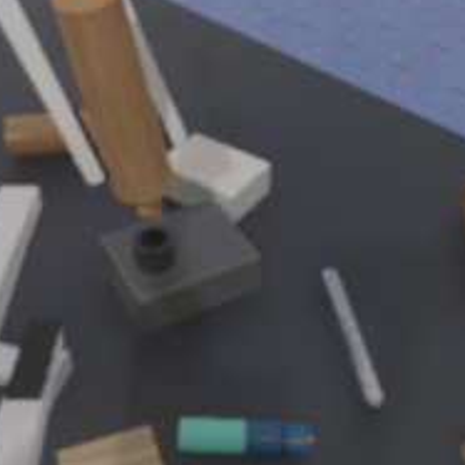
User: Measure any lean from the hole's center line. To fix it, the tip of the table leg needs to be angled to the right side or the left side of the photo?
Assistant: It needs to be angled to the left side.

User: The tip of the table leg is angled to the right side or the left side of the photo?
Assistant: It is angled to the right side.

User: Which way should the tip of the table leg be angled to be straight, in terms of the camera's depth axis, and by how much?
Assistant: Toward the camera, 12.5°
